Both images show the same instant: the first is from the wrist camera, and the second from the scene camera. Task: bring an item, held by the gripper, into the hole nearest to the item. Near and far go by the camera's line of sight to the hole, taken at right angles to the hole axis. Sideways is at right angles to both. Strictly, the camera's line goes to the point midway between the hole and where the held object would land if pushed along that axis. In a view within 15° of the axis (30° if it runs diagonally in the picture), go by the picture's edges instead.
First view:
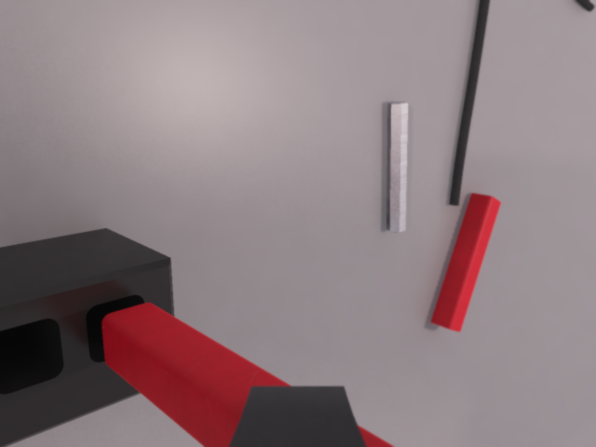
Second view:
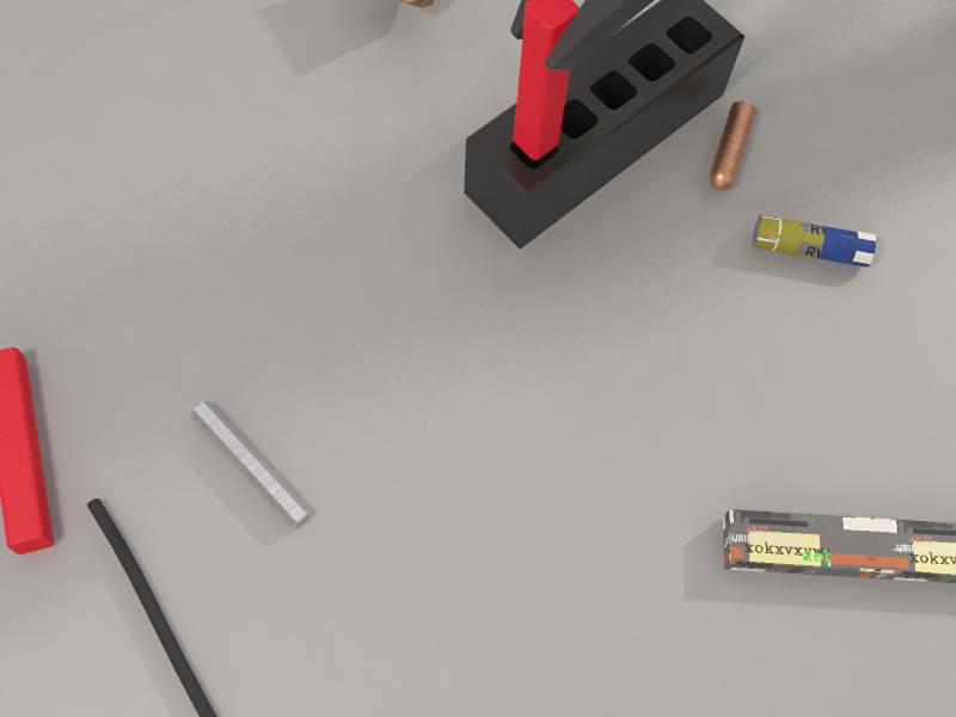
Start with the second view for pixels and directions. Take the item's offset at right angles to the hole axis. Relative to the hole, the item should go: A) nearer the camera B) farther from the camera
B
